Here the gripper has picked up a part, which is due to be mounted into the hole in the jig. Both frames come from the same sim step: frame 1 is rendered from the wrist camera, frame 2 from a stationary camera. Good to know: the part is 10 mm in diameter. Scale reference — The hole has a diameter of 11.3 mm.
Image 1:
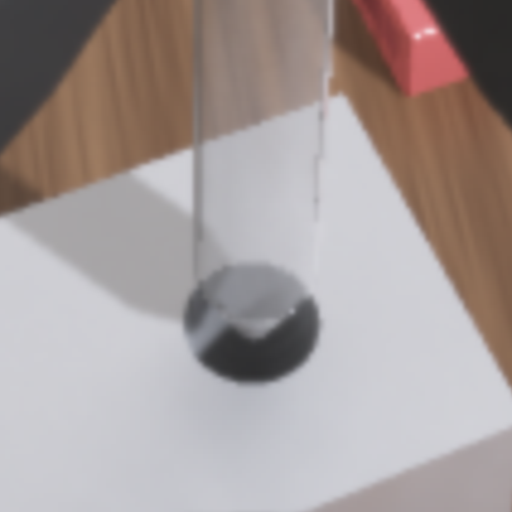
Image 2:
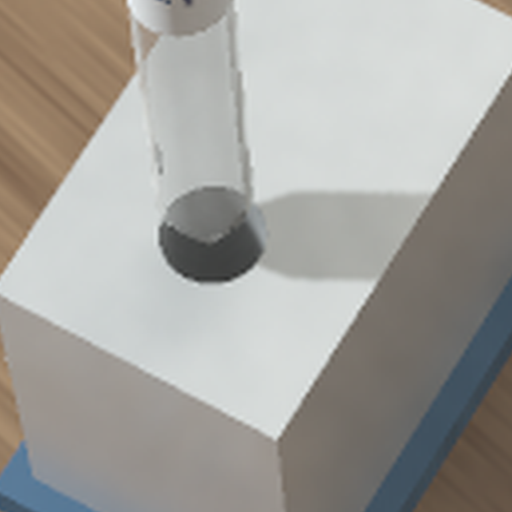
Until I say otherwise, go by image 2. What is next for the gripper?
It's lined up and straight, so guide it straight in.
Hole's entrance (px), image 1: (251, 322)
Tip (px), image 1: (253, 325)
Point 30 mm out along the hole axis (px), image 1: (258, 106)
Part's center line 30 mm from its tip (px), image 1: (260, 109)
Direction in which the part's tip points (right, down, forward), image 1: [0.00, 0.73, 0.69]
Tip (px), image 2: (209, 232)
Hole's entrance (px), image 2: (212, 234)
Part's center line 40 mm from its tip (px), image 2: (186, 49)
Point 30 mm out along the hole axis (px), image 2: (195, 99)
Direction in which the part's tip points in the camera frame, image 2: [0.03, 0.35, 0.94]
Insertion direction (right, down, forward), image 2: [0.03, 0.35, 0.94]
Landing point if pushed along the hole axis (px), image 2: (209, 233)
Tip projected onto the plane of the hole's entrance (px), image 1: (253, 326)
